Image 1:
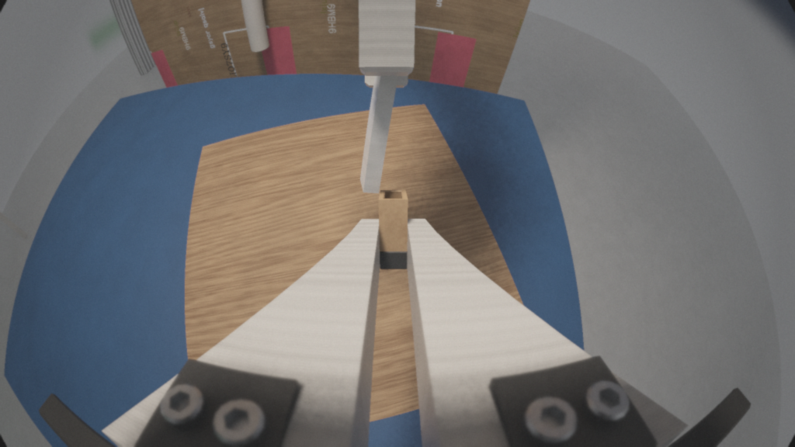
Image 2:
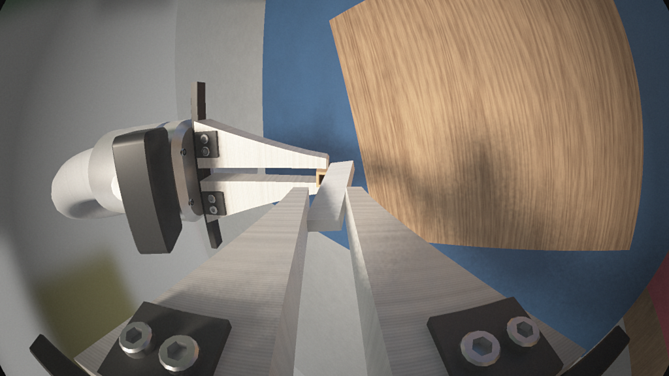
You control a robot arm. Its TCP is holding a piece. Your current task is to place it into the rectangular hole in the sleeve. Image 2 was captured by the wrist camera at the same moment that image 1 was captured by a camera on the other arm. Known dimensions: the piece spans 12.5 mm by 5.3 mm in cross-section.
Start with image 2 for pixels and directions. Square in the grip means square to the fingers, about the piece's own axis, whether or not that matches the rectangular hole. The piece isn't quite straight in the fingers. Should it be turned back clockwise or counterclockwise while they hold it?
It should be turned back clockwise, 12 degrees.

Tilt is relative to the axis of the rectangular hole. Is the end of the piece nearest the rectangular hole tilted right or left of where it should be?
right

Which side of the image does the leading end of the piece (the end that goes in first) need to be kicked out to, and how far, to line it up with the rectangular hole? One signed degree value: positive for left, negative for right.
12°

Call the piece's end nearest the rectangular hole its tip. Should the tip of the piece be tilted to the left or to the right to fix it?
The tip should be tilted to the left.

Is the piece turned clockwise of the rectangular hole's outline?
No.

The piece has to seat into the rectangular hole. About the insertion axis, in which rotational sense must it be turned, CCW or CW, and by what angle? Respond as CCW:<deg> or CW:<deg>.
CW:12

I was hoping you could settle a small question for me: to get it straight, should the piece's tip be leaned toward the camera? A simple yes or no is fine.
No

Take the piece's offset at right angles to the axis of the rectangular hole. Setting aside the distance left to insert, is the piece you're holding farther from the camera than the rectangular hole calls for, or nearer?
Nearer

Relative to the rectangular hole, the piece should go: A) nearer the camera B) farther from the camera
B

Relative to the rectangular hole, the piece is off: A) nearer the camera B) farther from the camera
A

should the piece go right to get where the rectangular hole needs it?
no

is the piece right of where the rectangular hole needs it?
yes

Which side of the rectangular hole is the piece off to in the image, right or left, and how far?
Right, 7.7 mm
